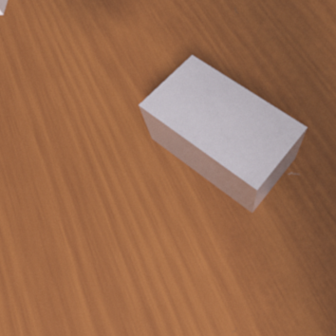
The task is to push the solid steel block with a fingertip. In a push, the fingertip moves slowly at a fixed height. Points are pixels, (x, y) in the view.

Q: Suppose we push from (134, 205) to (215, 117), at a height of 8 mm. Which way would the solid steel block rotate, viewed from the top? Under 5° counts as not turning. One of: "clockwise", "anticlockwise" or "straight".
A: clockwise
